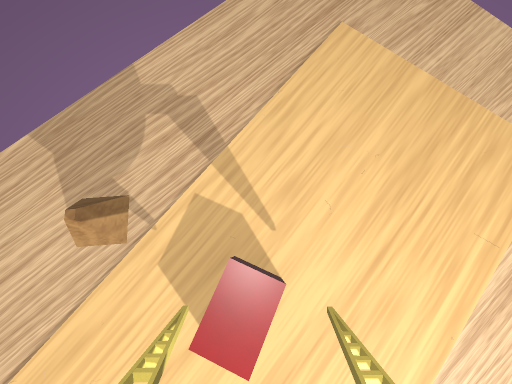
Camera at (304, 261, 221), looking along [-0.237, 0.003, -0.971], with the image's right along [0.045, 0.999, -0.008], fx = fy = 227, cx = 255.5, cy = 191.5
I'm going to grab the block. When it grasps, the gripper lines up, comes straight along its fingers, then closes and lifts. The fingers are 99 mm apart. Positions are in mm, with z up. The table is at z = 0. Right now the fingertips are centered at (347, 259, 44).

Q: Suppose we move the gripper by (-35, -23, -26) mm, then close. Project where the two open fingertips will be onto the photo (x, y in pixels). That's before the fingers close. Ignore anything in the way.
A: (171, 257) and (286, 257)

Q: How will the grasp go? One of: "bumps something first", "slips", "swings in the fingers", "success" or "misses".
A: slips
